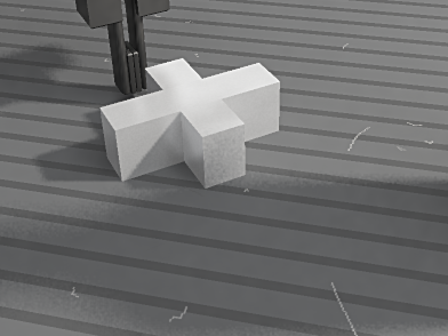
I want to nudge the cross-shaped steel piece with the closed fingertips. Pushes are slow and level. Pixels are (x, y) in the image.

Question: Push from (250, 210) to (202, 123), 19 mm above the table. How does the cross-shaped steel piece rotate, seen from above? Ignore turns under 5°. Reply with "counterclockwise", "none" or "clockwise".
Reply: none
